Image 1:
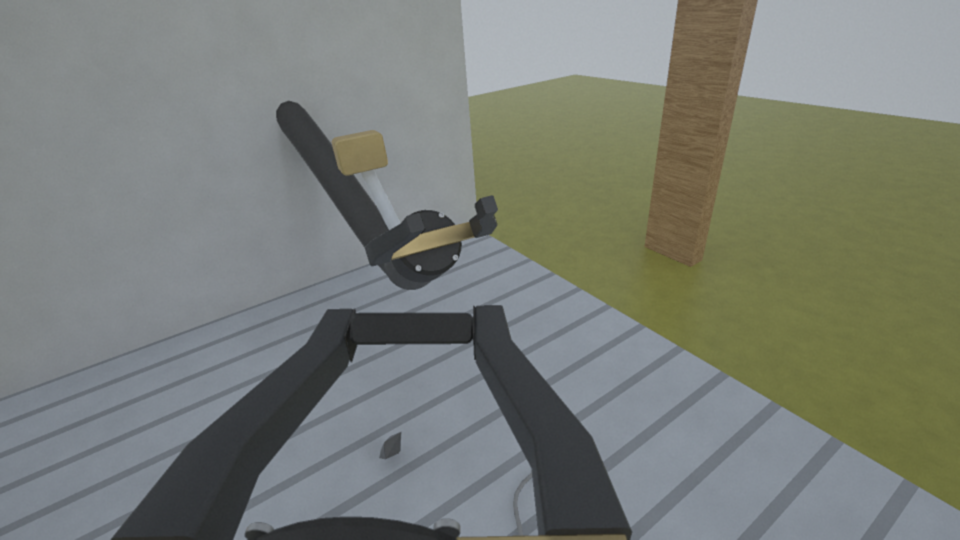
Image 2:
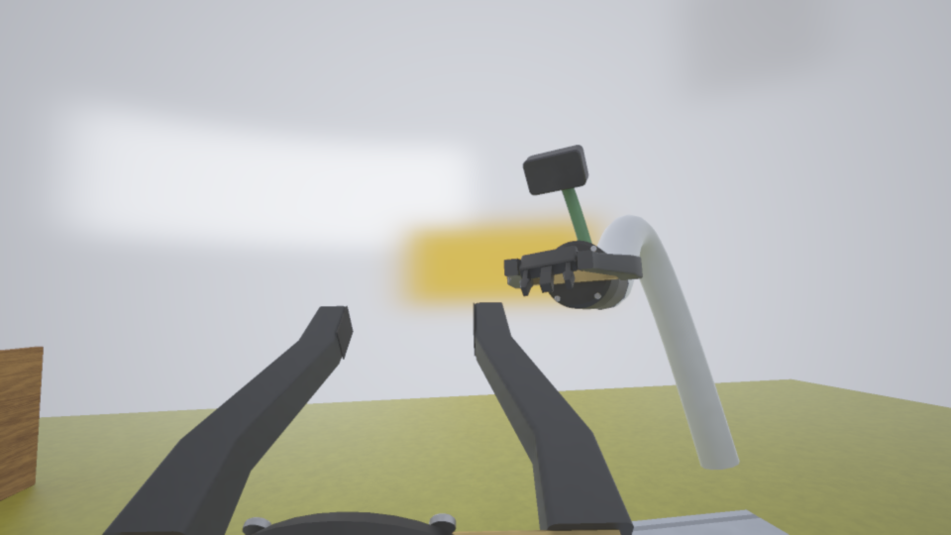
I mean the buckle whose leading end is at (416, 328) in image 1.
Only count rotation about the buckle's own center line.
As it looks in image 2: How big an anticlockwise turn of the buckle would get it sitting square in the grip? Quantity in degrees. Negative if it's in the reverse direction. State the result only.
-1

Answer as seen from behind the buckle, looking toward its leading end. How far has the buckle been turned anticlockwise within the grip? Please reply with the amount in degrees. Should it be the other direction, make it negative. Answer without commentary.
-1

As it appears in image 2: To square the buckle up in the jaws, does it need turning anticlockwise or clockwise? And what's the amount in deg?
Clockwise, 1 degree
